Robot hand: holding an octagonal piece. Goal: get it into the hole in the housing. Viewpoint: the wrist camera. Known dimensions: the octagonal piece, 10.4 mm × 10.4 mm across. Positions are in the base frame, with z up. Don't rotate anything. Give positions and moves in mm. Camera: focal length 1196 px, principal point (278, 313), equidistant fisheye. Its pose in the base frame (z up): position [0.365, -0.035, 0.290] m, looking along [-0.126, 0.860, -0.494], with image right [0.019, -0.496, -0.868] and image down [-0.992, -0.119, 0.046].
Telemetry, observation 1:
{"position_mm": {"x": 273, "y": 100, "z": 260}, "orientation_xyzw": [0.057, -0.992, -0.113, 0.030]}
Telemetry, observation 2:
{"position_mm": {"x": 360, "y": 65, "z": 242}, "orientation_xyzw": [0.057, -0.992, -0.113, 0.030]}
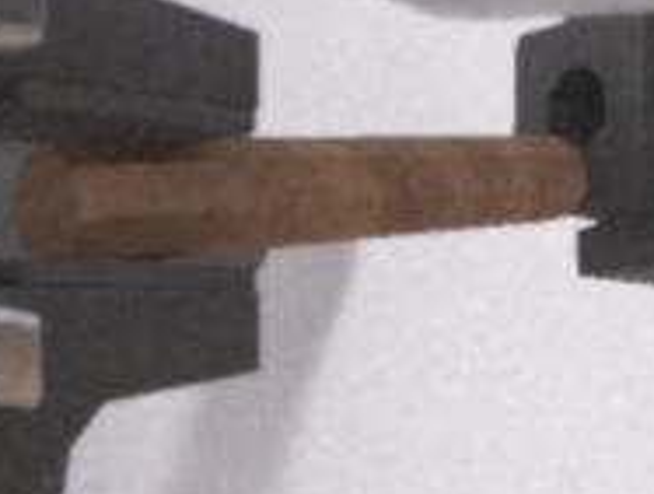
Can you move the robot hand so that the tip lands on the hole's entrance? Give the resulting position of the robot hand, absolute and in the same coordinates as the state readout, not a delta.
{"x": 369, "y": 64, "z": 239}
